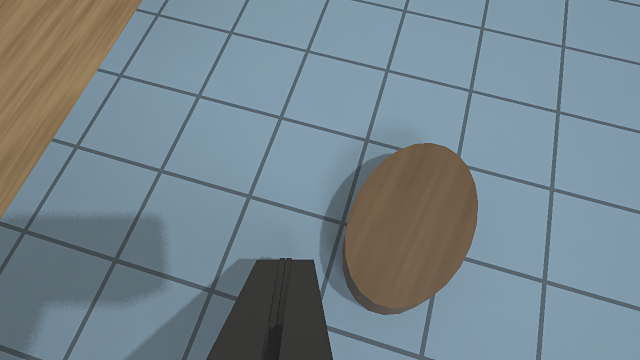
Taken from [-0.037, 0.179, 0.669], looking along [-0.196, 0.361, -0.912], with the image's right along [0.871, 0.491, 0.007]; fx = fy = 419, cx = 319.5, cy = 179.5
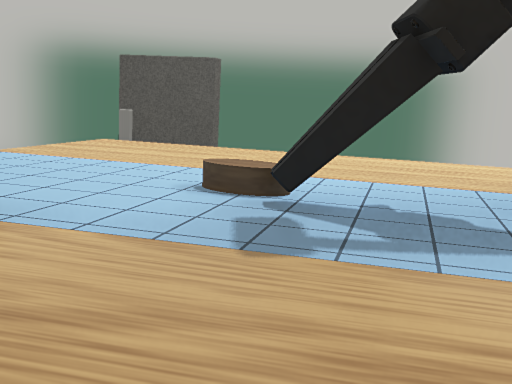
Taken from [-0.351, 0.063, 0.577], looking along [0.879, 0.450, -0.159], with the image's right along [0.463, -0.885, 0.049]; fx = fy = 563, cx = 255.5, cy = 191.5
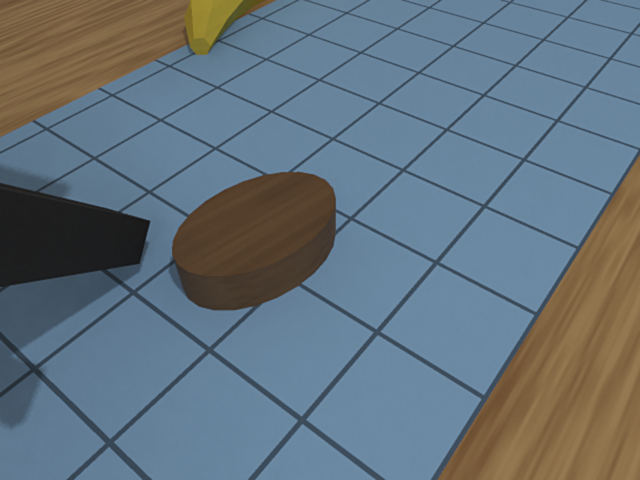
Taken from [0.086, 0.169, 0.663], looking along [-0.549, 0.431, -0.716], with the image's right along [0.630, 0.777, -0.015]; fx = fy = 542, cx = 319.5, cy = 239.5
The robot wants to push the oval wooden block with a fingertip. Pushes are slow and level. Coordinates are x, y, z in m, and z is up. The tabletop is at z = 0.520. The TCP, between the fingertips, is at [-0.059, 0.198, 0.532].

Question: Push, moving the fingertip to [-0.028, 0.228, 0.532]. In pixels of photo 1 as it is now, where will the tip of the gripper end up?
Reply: [410, 246]

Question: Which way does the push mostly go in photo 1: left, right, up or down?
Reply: right

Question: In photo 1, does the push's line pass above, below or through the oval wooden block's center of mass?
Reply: Below it

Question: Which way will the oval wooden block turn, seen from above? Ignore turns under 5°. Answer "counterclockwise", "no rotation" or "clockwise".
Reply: counterclockwise

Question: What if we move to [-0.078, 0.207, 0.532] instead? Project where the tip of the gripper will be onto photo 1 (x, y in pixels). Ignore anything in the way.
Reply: [250, 227]
